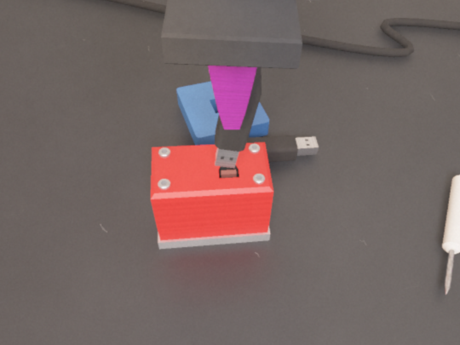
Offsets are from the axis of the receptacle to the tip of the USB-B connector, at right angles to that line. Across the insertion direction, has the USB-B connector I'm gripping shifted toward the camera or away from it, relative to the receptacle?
It has shifted toward the camera.

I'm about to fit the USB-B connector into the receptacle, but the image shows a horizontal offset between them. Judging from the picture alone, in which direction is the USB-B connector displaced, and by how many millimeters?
Left, 1.6 mm.

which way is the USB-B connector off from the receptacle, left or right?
left

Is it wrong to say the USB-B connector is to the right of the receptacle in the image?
Yes

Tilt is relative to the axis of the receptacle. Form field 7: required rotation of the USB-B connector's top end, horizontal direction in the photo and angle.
Left, 9.5°

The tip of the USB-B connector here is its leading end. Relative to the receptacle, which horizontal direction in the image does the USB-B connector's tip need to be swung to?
Right

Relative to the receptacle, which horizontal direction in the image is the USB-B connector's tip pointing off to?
Left
